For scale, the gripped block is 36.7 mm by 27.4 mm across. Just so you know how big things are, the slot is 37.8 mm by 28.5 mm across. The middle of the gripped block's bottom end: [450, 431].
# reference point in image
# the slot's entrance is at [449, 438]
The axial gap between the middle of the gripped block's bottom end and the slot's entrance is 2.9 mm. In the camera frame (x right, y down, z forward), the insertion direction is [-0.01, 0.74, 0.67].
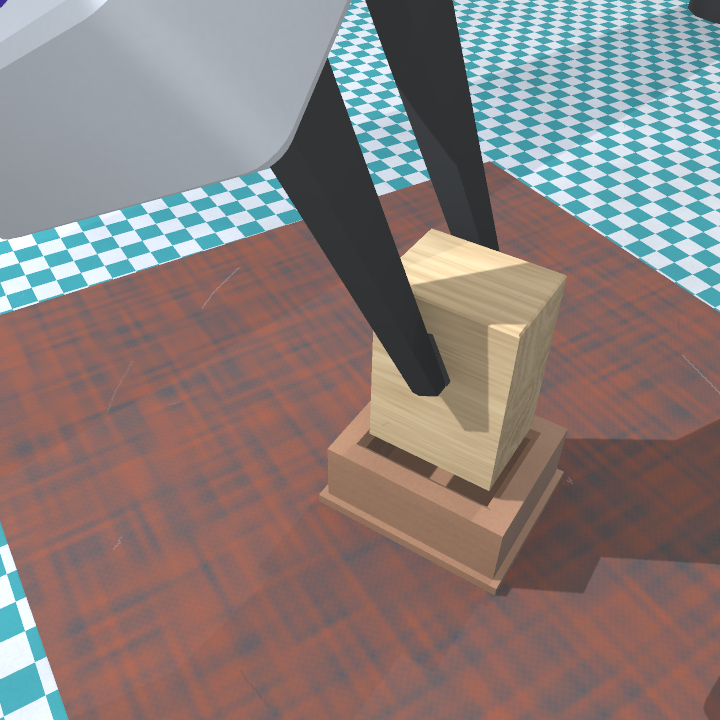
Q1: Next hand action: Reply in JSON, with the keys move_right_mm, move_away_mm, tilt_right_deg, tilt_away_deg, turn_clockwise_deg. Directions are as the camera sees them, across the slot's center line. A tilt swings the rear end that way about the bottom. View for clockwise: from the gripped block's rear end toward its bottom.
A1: {"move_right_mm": -0.1, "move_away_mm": -0.3, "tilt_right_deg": 0, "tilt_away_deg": 0, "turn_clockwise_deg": 0}

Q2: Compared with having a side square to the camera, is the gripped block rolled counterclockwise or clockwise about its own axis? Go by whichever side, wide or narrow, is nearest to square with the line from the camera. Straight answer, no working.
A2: Clockwise
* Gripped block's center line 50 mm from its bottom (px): [470, 288]
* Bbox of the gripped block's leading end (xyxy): [372, 379, 528, 490]
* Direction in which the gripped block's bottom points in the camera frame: [-0.01, 0.74, 0.67]
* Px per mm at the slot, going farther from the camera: 2.6
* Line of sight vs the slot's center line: 43°
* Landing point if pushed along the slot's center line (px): [449, 438]
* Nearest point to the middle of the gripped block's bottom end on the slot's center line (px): [450, 431]
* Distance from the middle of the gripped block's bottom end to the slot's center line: 0.3 mm
